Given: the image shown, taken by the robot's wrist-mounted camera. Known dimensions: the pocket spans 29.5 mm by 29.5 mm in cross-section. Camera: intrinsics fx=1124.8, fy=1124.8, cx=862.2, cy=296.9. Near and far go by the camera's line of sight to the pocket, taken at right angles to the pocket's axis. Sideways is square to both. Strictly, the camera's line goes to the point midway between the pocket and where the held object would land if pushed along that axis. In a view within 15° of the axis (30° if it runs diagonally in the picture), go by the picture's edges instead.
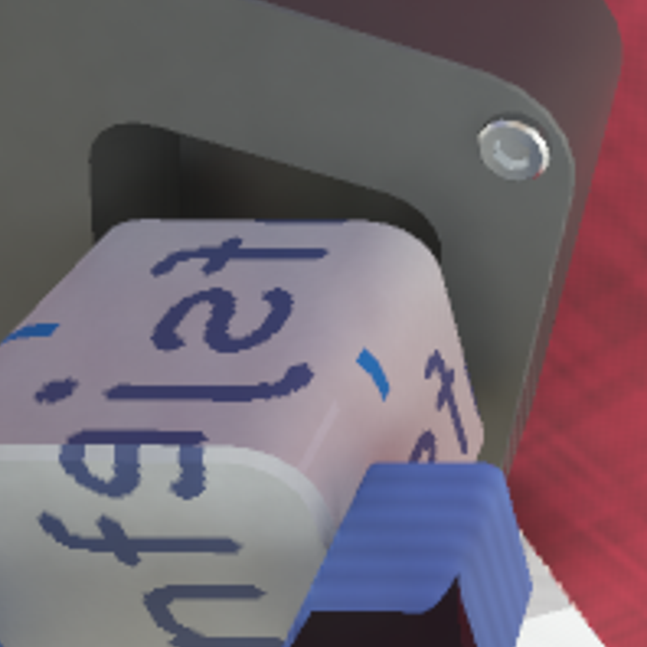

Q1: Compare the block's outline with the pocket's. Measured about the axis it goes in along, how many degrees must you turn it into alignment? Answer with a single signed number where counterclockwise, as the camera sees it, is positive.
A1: -20.0 degrees

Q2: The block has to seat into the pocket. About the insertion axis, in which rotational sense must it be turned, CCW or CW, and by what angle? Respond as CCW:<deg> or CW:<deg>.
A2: CW:20.0

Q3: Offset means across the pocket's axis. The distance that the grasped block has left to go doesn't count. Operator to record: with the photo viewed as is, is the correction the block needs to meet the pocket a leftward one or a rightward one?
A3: Leftward
